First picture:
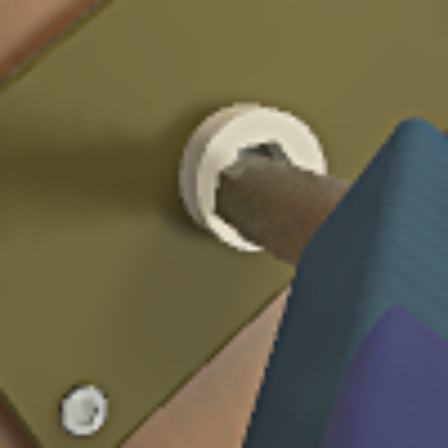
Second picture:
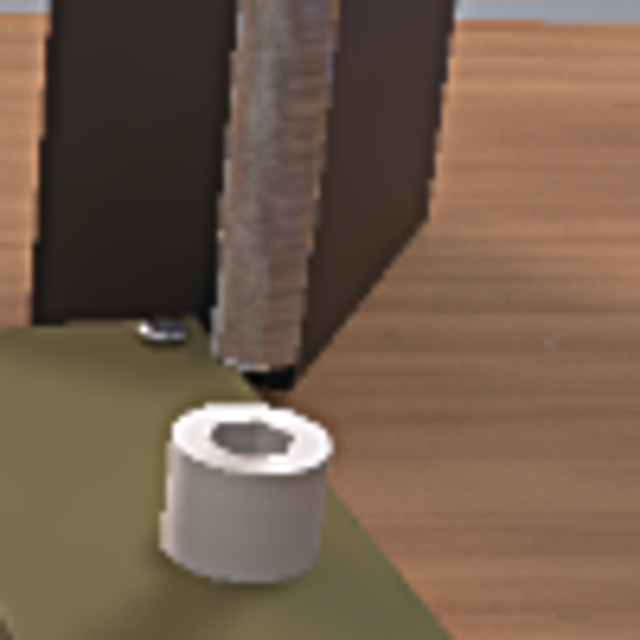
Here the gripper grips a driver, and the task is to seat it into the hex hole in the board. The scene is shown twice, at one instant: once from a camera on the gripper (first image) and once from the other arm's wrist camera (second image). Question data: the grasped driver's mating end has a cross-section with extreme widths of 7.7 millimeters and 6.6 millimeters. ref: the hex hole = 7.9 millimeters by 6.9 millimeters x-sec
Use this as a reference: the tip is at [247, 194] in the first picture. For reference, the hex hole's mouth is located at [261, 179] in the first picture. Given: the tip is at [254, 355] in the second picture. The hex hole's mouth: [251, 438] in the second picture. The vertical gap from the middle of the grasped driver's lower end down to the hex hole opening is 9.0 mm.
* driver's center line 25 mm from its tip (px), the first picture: [305, 218]
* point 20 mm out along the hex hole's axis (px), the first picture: [306, 197]
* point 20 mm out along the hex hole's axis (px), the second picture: [275, 214]
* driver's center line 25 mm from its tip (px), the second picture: [283, 58]
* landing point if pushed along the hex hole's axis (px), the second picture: [244, 454]
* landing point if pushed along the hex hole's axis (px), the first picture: [230, 186]

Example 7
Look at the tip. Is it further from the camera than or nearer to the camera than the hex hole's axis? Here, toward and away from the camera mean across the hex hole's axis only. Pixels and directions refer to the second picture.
nearer

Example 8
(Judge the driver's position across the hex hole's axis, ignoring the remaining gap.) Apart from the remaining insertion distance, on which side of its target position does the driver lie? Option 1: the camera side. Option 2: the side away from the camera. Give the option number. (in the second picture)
1

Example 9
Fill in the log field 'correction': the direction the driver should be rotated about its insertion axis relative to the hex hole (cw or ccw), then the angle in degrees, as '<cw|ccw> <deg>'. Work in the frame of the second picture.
cw 16

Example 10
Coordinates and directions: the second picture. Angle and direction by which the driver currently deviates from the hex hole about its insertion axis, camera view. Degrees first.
16° counterclockwise

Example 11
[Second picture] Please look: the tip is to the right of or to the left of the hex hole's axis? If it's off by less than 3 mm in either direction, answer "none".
none
